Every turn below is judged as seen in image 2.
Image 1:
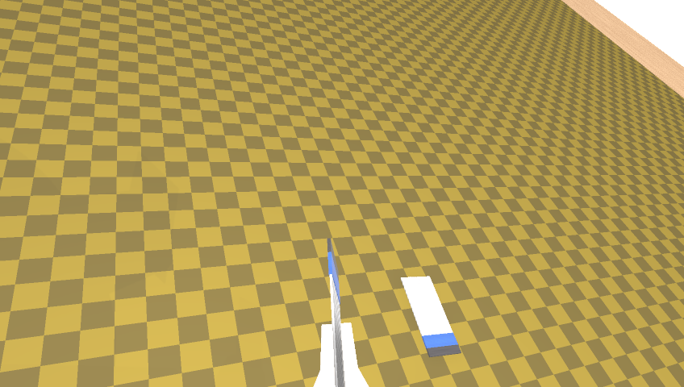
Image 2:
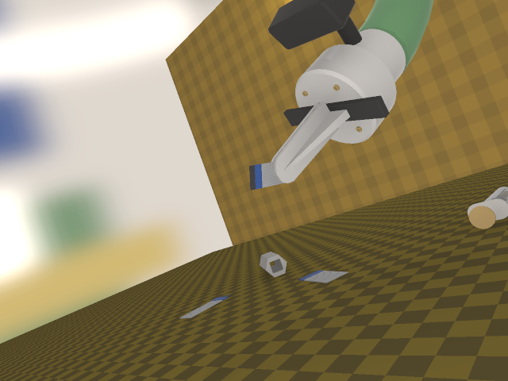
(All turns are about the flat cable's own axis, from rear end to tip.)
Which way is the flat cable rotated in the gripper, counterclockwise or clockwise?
Clockwise
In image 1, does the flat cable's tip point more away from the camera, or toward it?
Away
